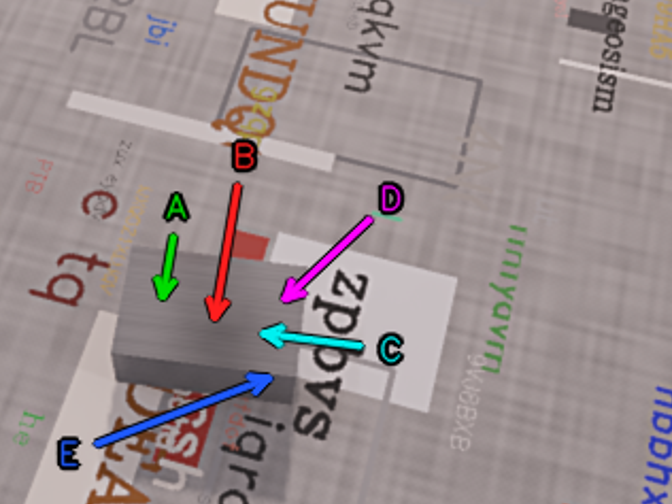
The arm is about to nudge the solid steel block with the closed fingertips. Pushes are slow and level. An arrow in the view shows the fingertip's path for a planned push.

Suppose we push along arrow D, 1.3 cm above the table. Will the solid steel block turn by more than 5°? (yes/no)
yes
